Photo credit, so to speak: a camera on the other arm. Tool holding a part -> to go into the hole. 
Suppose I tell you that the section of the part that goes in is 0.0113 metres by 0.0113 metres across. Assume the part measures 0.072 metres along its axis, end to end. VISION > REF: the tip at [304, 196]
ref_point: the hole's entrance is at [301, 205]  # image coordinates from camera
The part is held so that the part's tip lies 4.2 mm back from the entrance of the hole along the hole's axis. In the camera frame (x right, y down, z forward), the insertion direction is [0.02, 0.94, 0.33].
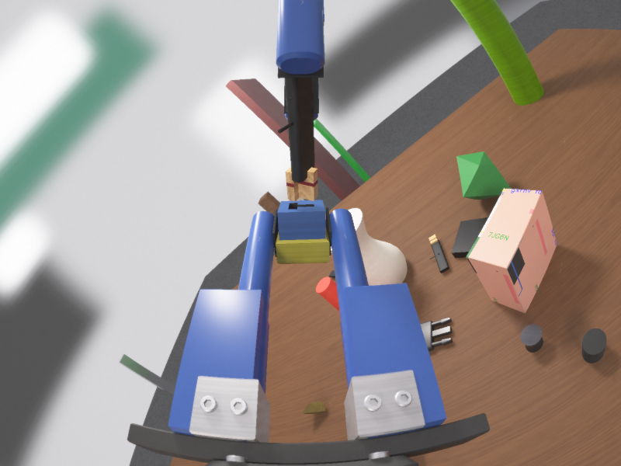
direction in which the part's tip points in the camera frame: [0.03, 0.76, 0.65]
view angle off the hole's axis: 75.4 degrees
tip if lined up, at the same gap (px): [301, 196]
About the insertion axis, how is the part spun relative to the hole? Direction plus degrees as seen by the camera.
CW 28.3°
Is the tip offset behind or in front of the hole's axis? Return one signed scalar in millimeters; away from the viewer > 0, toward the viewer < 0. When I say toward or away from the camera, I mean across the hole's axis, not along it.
0.6
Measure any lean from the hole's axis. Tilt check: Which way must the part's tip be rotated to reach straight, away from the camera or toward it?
The tip must be rotated 20.9° toward the camera.
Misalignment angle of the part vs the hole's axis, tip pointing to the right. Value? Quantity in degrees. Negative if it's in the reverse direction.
1.1
